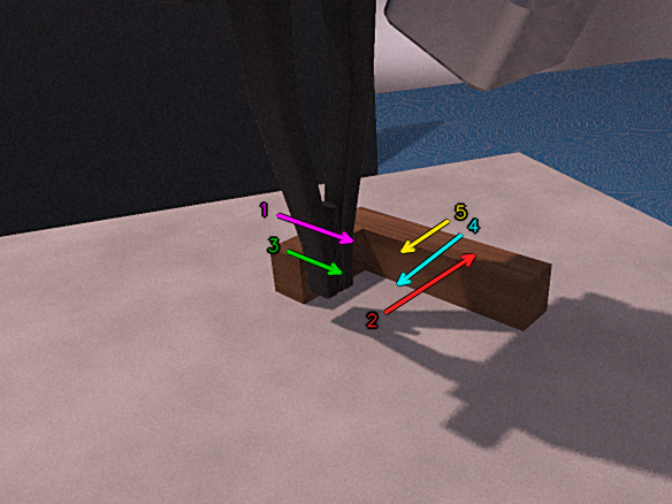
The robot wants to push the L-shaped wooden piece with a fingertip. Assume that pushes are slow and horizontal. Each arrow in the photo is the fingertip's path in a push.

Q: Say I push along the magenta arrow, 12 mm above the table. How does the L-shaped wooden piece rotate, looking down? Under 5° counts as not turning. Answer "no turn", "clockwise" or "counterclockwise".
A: no turn
